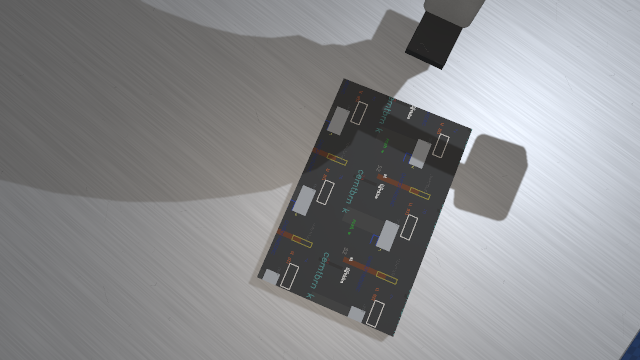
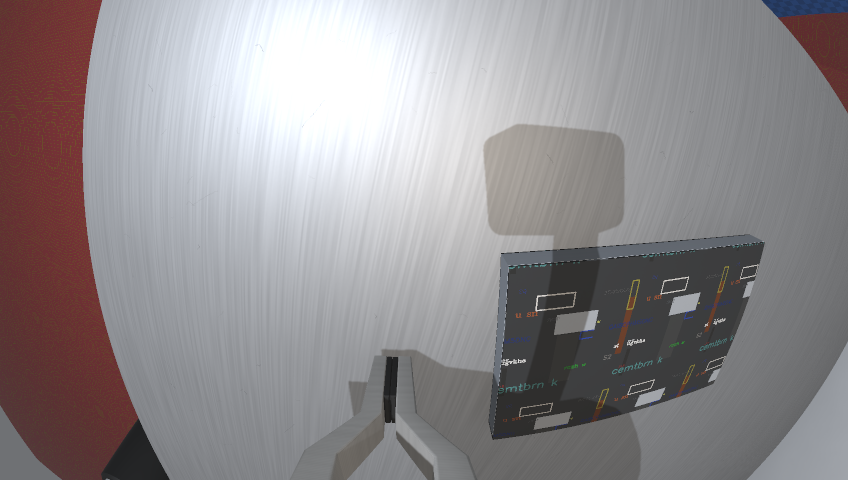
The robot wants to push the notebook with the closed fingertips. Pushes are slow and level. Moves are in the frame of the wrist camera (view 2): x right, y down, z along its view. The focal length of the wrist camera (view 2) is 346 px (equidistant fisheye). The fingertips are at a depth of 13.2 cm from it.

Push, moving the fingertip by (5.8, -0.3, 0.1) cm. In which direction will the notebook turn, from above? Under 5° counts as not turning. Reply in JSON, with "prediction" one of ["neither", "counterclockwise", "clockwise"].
{"prediction": "neither"}

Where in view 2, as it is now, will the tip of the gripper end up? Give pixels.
(534, 359)

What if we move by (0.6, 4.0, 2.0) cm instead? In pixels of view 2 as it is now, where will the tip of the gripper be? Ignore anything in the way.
(410, 429)

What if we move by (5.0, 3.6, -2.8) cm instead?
(524, 476)

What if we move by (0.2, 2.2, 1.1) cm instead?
(400, 404)

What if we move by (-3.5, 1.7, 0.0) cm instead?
(312, 401)

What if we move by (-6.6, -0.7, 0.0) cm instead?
(242, 344)
